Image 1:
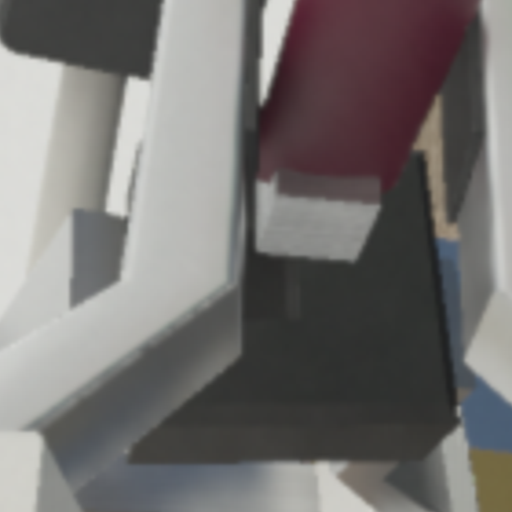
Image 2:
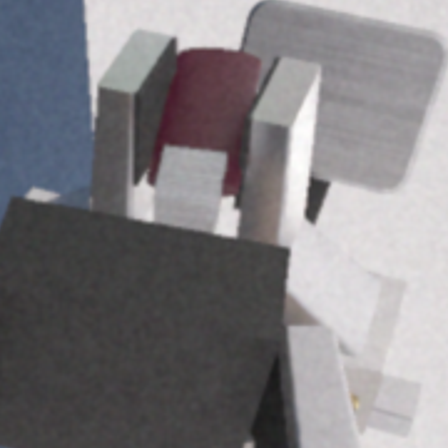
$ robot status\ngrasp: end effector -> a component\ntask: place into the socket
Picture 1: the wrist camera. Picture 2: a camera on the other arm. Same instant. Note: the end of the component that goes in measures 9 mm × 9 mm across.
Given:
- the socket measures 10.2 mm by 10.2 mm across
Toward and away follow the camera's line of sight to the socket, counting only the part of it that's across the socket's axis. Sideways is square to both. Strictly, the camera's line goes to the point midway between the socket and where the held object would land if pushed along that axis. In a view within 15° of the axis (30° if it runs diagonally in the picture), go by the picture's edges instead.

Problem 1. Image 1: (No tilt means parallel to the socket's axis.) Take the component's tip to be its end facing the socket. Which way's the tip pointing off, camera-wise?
Toward the camera.
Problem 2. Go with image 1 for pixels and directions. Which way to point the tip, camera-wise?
Away from the camera.
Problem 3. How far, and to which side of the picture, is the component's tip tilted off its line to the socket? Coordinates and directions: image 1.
3° to the right
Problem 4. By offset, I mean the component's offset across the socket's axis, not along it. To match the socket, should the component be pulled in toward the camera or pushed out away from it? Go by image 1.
Pushed out
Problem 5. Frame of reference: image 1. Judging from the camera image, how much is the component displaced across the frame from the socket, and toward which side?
2 mm toward the right
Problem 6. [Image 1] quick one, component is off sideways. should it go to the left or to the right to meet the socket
to the left
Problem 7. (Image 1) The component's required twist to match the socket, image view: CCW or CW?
CCW
